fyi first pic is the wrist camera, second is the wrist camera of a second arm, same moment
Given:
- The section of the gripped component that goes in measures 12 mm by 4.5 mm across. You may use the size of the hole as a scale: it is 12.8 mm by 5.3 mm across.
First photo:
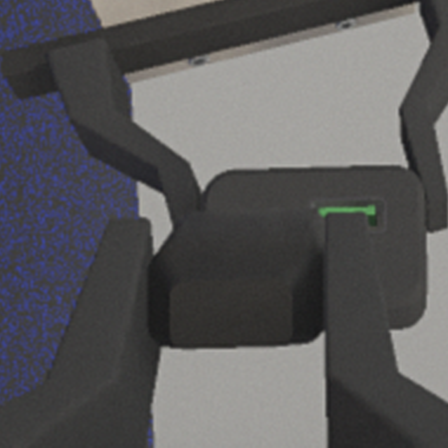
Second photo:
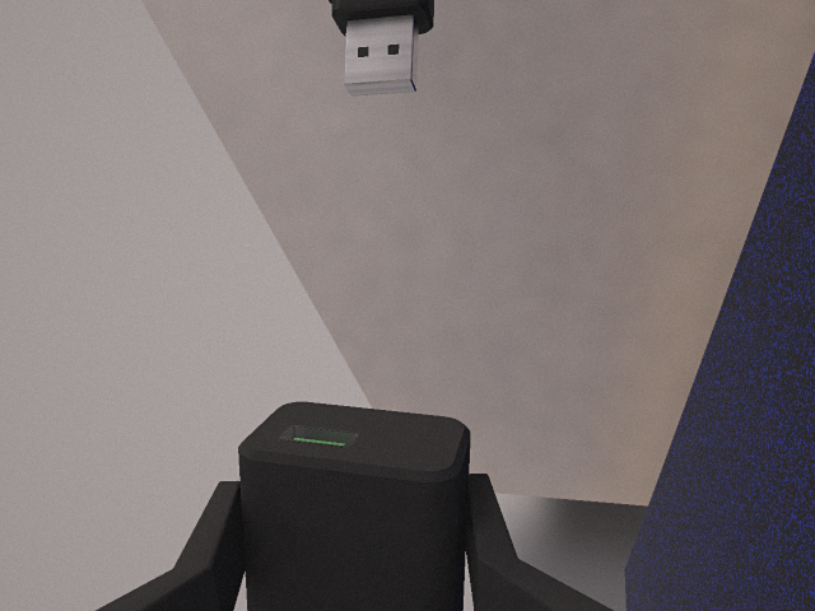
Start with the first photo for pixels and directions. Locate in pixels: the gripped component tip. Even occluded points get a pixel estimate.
(258, 228)
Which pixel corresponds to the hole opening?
(347, 215)
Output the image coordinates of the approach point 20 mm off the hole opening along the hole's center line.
(339, 192)
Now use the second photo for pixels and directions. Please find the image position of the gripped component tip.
(380, 88)
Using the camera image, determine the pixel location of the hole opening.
(320, 436)
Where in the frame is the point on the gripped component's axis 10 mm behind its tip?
(382, 34)
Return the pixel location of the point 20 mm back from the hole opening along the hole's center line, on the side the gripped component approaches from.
(317, 329)
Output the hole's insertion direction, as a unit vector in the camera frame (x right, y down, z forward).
[-0.01, 0.97, 0.25]
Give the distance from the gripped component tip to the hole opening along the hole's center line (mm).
60.4
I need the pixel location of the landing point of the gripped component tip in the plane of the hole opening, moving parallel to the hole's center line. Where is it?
(378, 413)
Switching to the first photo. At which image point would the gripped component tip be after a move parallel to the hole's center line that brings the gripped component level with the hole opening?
(303, 290)
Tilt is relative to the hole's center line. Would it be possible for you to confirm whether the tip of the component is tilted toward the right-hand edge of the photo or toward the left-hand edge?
It is tilted toward the left-hand edge.
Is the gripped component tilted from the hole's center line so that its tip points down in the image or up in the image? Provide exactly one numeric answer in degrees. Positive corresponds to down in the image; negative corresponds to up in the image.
-21
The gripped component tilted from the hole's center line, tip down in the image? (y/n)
No
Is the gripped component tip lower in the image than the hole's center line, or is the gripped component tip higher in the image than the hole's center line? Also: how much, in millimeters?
12.3 mm lower
